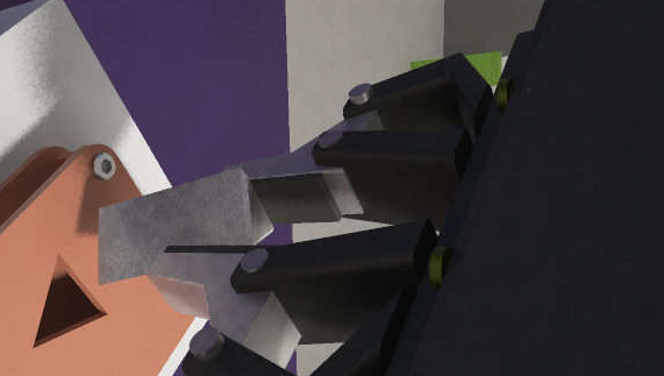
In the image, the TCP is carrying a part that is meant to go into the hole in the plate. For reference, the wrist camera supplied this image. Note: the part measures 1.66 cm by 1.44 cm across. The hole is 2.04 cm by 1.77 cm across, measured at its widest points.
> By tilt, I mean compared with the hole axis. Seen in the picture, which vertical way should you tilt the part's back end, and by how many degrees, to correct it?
Down, 19°

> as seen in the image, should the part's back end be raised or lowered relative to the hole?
it should be lowered.

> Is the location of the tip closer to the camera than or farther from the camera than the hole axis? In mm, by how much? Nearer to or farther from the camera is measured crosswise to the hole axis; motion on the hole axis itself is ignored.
farther, 0.6 mm

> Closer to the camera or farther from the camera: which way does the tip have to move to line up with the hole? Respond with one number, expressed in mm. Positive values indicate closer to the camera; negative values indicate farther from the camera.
0.6

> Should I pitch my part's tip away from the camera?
Yes.

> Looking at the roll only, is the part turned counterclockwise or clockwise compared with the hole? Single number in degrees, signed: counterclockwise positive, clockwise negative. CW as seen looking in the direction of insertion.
0

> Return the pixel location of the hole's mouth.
(68, 305)

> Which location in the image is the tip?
(110, 253)

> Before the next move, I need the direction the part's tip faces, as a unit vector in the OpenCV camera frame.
[-0.91, 0.21, 0.36]

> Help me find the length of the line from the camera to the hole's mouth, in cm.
13.1 cm

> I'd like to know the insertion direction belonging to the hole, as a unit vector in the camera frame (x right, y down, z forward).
[-0.81, -0.07, 0.58]

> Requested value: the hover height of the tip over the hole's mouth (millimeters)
9.6 mm

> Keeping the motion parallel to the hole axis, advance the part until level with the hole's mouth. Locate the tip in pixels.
(80, 249)

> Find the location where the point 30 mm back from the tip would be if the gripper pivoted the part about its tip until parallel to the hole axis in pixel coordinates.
(221, 266)
